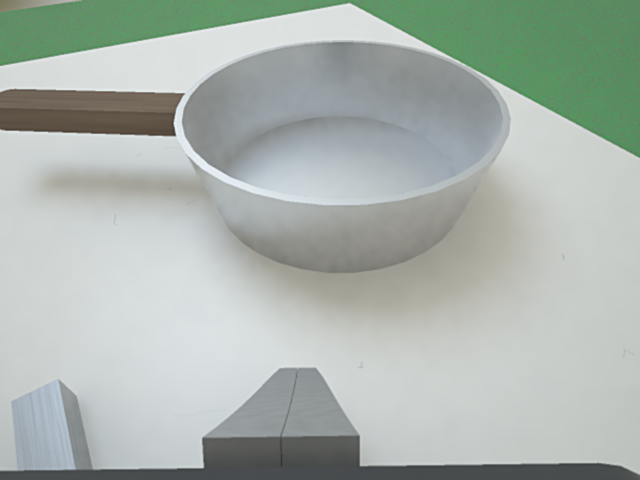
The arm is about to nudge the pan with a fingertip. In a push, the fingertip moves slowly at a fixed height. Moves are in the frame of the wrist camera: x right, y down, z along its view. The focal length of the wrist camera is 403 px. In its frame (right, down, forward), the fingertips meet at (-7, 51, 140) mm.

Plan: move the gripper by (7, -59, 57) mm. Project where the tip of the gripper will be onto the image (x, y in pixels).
(319, 224)

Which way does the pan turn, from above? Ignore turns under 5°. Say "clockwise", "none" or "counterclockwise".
none

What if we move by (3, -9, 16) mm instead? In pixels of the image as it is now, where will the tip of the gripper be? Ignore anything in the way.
(308, 349)

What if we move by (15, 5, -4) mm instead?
(342, 408)

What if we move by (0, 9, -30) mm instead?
(291, 461)

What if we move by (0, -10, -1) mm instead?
(298, 360)
